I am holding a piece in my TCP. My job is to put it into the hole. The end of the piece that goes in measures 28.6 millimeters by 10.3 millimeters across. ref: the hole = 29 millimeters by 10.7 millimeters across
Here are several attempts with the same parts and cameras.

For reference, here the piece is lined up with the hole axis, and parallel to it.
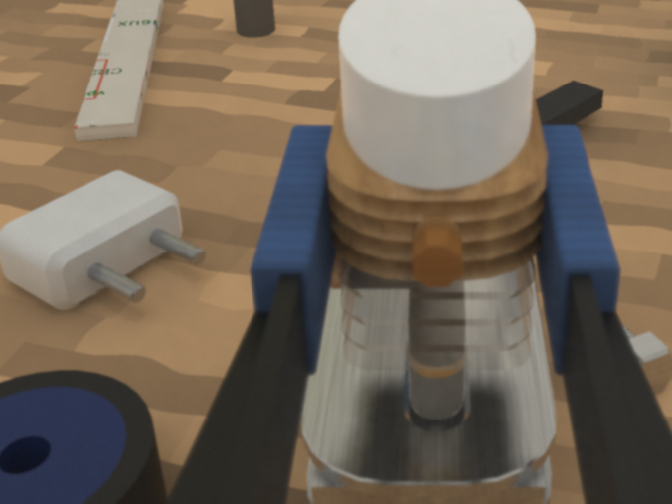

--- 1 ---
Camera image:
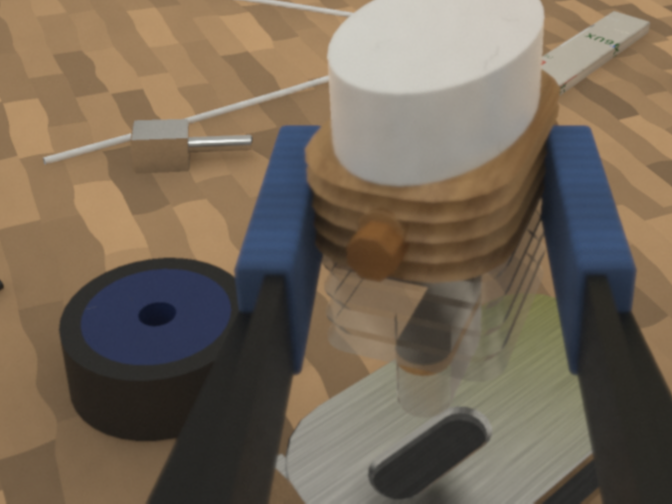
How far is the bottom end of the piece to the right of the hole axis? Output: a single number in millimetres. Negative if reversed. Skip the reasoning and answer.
0.0
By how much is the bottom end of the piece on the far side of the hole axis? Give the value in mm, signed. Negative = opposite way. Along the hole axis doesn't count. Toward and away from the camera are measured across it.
0.0
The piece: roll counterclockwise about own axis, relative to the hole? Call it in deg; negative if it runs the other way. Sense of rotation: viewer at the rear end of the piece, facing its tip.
26
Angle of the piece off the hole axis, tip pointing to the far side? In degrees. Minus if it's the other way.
-2
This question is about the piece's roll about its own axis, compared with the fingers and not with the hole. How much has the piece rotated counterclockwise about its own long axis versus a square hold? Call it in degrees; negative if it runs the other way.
-19
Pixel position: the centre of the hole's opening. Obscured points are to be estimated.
(432, 450)
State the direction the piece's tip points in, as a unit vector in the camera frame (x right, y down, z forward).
[0.00, 0.88, 0.47]

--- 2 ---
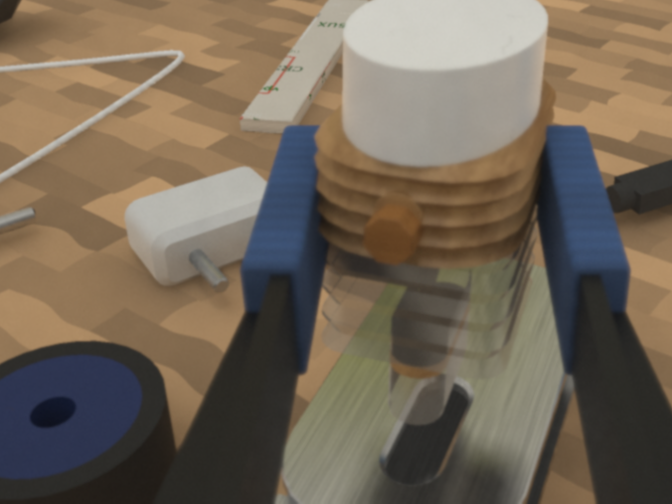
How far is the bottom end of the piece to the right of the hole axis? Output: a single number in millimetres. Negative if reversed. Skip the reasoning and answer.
0.1
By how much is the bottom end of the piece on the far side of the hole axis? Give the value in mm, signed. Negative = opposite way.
0.2
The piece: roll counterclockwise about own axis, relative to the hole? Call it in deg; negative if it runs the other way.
5
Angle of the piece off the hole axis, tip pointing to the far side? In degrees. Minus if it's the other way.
-5
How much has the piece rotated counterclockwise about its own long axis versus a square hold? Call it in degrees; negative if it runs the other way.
-14
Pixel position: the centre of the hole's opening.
(428, 425)
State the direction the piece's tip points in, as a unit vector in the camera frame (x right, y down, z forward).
[-0.05, 0.92, 0.40]

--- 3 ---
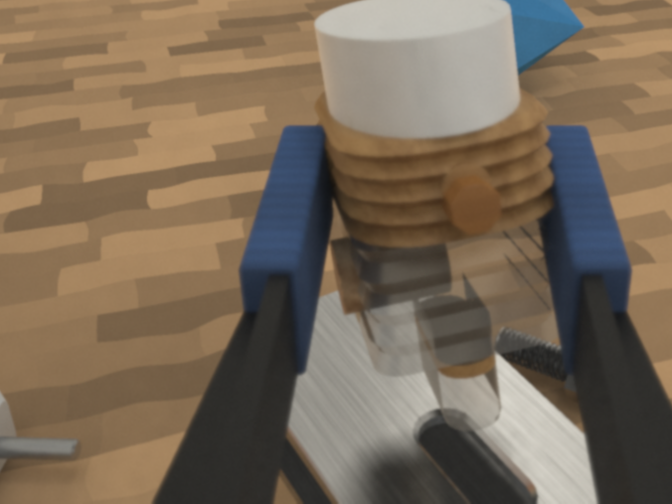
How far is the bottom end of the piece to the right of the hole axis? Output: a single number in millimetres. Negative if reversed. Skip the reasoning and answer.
-2.6
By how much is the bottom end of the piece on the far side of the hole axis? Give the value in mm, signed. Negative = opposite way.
6.2
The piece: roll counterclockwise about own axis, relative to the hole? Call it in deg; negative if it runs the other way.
-19
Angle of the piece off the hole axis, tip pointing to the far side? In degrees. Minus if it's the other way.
-11
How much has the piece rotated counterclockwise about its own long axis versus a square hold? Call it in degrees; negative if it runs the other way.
13
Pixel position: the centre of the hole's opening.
(472, 461)
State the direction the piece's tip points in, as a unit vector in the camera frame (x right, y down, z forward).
[0.13, 0.95, 0.28]

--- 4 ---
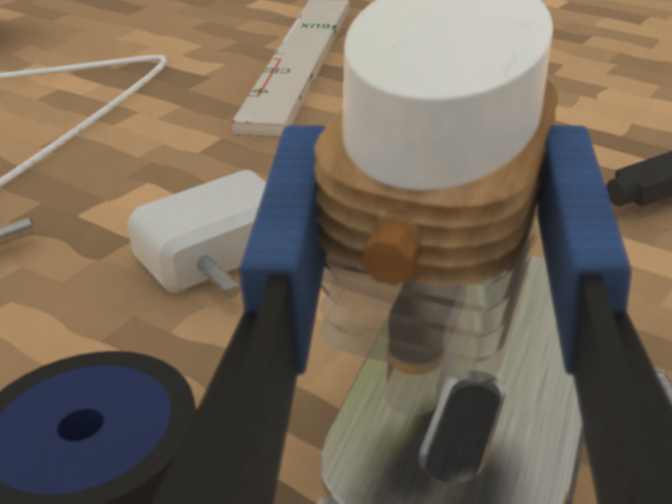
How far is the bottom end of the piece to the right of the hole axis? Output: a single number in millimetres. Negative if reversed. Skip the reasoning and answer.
-7.9
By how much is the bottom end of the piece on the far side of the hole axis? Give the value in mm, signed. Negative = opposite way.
4.0
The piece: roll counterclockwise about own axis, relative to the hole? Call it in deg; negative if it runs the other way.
1
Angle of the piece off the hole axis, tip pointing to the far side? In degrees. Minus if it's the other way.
1
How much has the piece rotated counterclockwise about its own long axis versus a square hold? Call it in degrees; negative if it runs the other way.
-15
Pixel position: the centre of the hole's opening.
(464, 423)
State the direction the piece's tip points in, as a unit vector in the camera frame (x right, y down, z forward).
[-0.07, 0.87, 0.48]

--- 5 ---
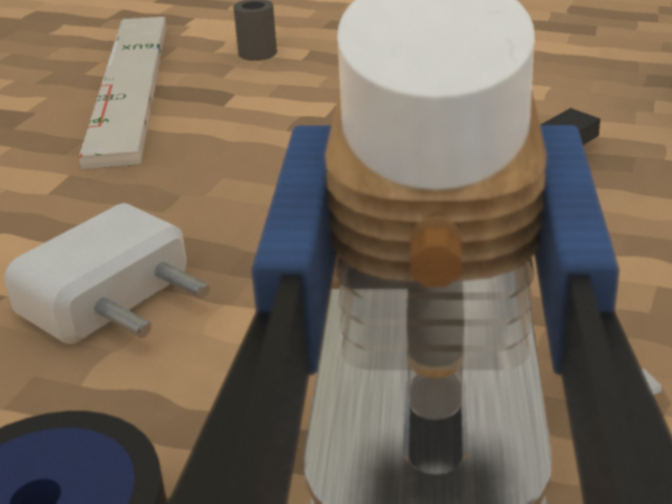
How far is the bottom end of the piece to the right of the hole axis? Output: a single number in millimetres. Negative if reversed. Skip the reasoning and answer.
-0.1
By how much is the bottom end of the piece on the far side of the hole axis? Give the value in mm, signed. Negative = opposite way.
0.0
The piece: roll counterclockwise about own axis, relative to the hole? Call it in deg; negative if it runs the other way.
0
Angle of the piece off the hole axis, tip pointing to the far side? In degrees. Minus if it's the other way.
0
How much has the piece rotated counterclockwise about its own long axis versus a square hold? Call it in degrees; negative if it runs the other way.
0
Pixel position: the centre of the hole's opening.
(435, 414)
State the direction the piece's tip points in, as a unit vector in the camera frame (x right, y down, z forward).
[0.00, 0.88, 0.47]

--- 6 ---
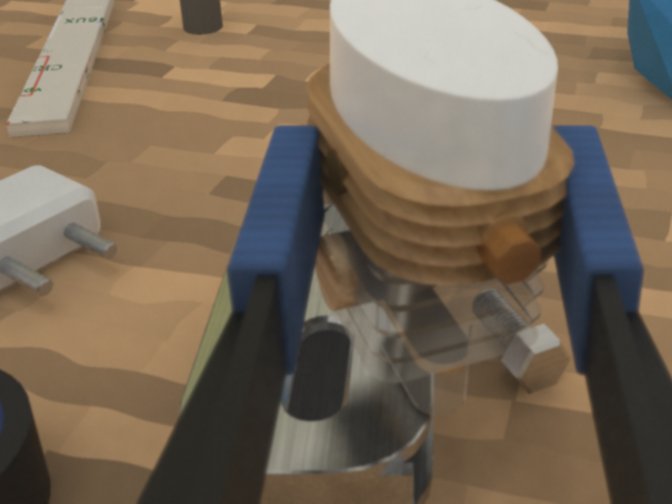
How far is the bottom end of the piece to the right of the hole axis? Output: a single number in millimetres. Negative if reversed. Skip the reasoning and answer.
19.4
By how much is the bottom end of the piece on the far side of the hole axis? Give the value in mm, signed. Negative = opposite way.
-3.2
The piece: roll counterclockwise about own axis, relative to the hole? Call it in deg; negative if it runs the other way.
24
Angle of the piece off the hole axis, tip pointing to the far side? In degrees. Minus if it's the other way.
1
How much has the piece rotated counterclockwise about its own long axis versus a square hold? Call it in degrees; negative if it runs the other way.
24
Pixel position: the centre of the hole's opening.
(320, 364)
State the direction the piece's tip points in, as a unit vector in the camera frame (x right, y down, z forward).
[-0.05, 0.87, 0.48]

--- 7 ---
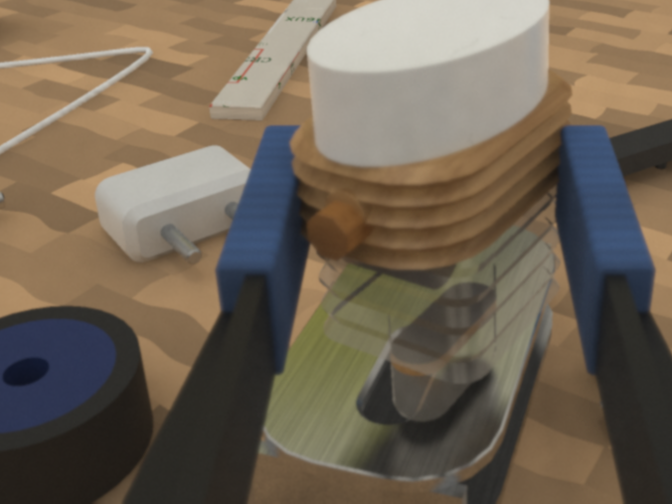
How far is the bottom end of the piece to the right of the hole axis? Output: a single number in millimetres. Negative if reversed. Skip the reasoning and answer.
8.3
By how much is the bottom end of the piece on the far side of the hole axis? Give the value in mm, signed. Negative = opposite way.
-5.4
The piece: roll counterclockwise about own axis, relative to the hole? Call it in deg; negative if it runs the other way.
-15
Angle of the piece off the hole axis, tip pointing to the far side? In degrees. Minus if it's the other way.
-2
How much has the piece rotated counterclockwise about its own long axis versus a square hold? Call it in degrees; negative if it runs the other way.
-32
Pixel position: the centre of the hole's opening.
(404, 370)
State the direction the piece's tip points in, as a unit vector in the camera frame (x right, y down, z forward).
[0.03, 0.91, 0.41]
